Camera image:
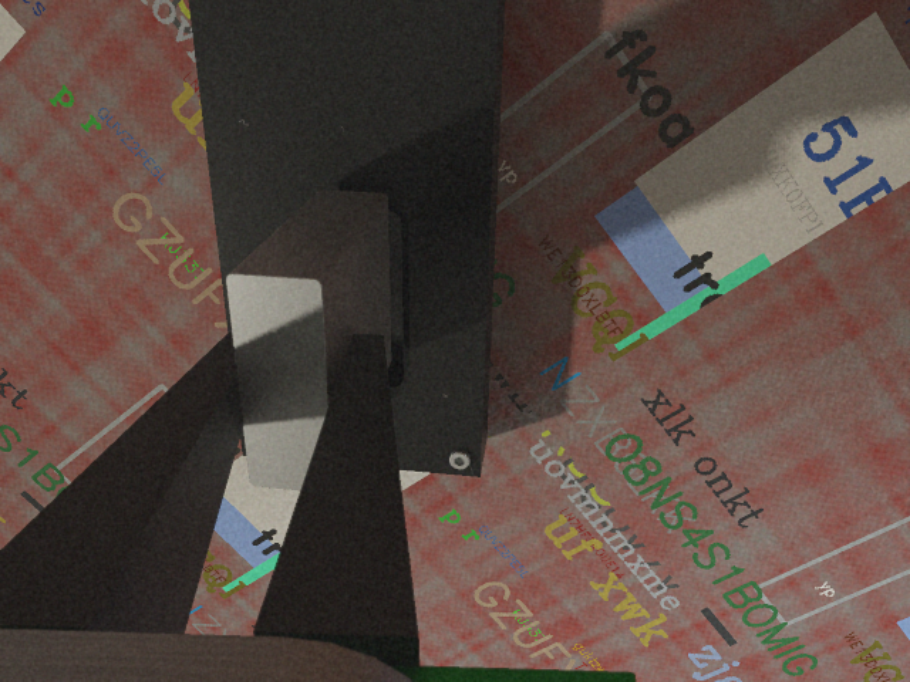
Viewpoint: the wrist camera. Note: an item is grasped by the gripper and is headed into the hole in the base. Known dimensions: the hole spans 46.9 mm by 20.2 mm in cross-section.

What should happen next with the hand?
Move the item 8 mm down in the image. Then slide it straight in.
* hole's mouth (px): (360, 304)
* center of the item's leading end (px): (355, 280)
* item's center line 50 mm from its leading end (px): (289, 381)
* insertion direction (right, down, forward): [0.13, -0.44, 0.89]
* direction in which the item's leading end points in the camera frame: [0.13, -0.44, 0.89]
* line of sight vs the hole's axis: 27 degrees
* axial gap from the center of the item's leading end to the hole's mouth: 4 mm
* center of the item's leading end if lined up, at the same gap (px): (356, 310)
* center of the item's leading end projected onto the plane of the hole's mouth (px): (359, 275)
